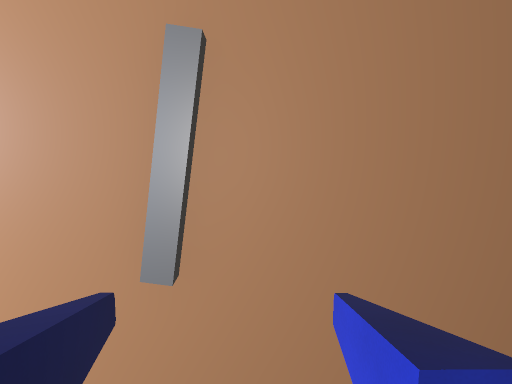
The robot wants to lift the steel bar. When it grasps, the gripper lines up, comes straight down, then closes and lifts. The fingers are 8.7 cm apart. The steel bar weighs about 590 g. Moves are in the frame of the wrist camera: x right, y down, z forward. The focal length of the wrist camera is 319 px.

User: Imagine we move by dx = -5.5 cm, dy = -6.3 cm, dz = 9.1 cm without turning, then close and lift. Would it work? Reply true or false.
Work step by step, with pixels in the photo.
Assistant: Open fingertips: (94, 166) and (221, 168)
Their height above the table: 1.2 cm
Way in: clear.
The fingers overlap it by 0.8 cm from their tips.
Width at the pads: 2.4 cm
Once gripped, the pads press on it about 5° from head-on.
Weight: about 590 g
Center of mass: (172, 161), 0.4 cm horizontally from the middle of where it's gripped
The pads can hold that.
Answer: true

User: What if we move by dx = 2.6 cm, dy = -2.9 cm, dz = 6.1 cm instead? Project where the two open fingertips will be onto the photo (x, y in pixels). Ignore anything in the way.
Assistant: (204, 220) and (351, 220)

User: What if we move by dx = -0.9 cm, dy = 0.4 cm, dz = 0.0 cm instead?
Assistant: (93, 316) and (311, 316)

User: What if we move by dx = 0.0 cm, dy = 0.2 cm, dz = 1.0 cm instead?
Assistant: (125, 304) and (327, 304)
